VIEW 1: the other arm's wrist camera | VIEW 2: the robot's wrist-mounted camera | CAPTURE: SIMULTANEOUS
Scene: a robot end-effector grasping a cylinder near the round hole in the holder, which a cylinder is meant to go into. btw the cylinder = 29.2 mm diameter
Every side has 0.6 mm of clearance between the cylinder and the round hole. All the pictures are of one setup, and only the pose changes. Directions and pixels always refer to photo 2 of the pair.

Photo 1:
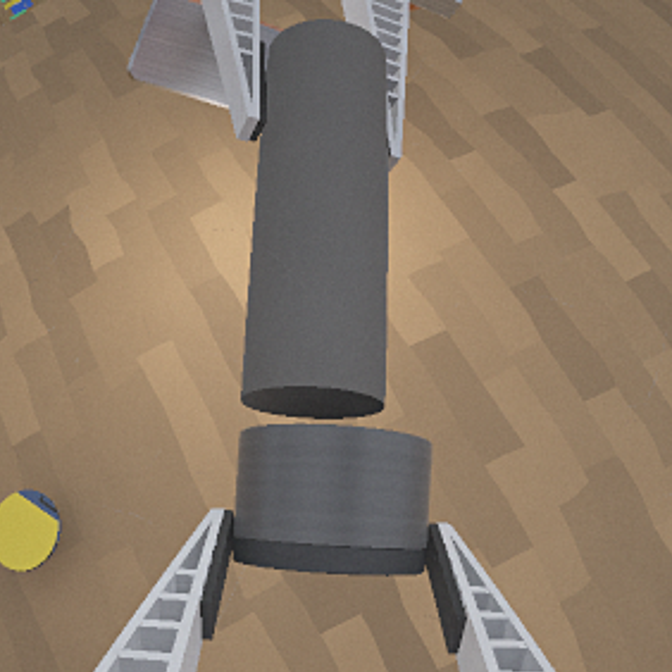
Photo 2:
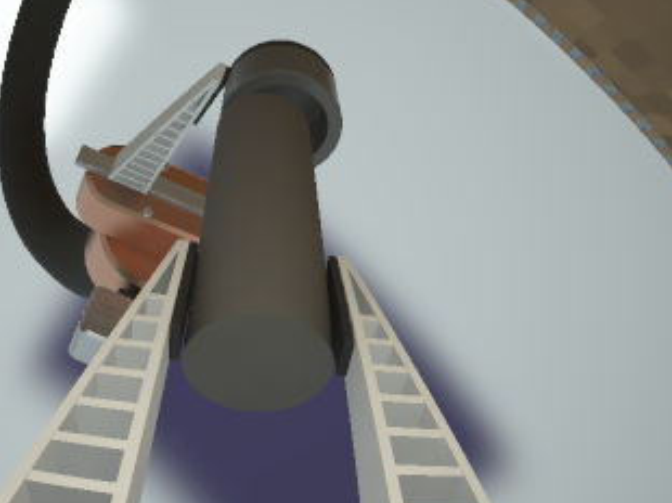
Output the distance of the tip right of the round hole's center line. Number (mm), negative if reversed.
-6
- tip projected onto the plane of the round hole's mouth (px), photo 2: [263, 125]
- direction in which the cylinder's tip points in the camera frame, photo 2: [0.09, -0.68, 0.73]

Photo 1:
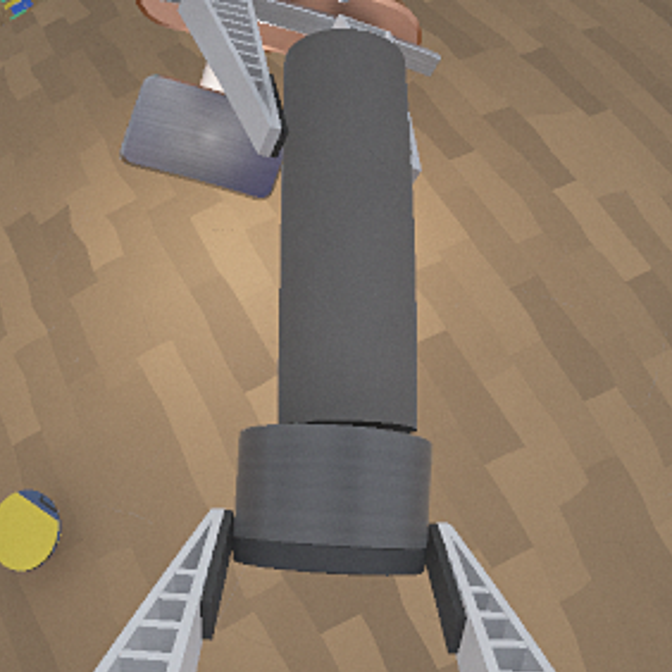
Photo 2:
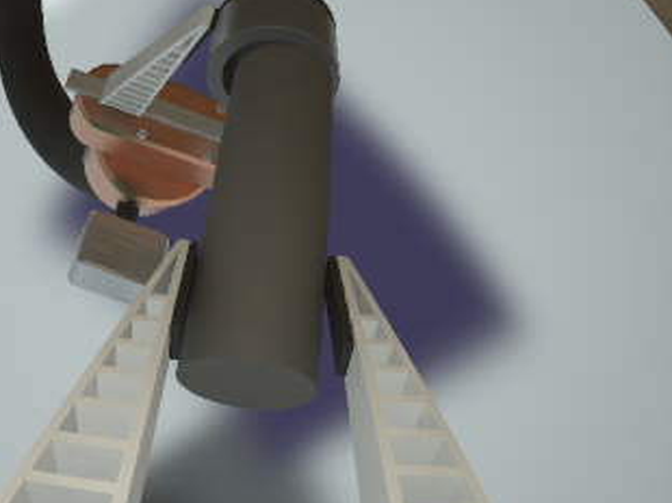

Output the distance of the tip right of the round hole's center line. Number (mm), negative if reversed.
3
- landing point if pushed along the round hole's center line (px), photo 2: [283, 78]
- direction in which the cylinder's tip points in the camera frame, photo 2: [0.16, -0.86, 0.49]

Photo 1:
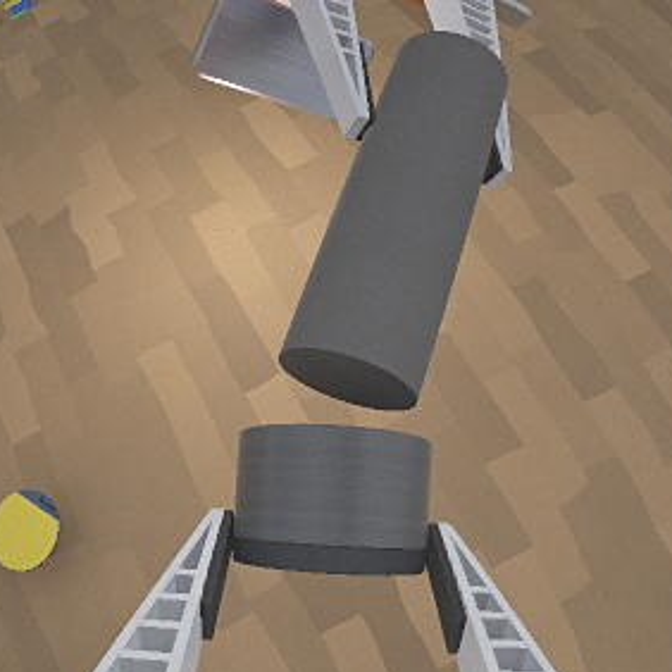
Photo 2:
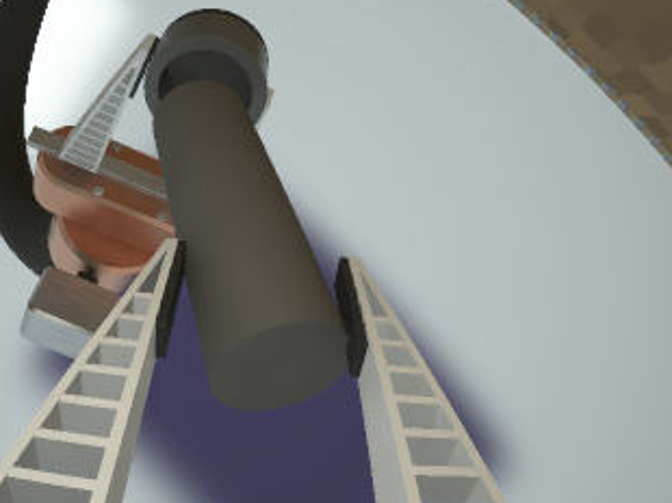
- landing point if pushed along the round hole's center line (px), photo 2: [203, 104]
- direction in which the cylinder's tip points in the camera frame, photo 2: [-0.18, -0.72, 0.67]
